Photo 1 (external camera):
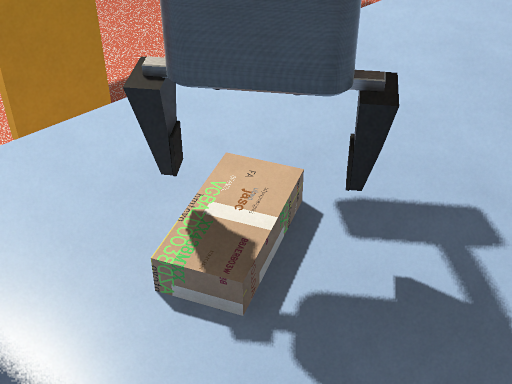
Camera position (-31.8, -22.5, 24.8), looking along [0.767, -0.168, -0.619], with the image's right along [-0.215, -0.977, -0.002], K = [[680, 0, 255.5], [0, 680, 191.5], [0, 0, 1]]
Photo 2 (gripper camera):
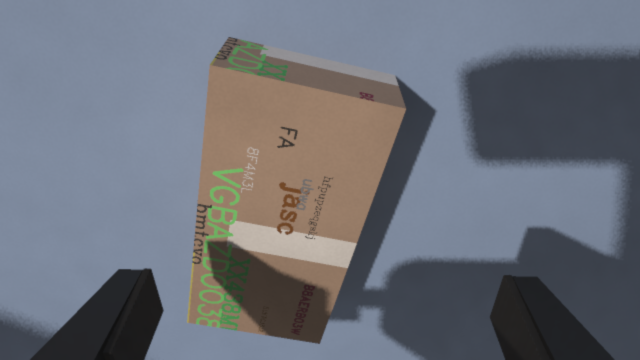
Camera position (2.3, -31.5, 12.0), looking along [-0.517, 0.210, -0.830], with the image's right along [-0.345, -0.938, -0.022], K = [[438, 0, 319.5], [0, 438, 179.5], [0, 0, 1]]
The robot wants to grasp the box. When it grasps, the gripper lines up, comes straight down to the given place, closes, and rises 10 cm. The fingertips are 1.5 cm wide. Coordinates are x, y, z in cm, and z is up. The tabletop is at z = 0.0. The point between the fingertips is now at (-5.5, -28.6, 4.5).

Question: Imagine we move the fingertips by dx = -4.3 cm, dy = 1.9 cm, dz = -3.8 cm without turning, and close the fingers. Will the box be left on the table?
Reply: Yes

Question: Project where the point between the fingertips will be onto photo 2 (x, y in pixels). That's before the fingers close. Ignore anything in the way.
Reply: (318, 299)

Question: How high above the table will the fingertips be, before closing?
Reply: 0.7 cm

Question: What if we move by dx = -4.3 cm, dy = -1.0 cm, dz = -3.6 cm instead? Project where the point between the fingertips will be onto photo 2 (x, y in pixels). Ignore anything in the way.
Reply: (392, 288)

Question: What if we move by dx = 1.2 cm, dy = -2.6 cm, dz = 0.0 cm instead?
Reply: (417, 230)

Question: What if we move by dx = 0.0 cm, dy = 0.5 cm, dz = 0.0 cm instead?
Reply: (306, 297)

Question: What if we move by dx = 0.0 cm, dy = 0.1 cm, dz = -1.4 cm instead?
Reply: (322, 253)

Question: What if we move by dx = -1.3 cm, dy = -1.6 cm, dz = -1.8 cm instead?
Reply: (393, 263)

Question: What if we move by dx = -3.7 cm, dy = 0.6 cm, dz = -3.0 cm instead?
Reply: (345, 298)

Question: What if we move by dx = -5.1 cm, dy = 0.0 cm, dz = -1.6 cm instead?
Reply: (377, 353)
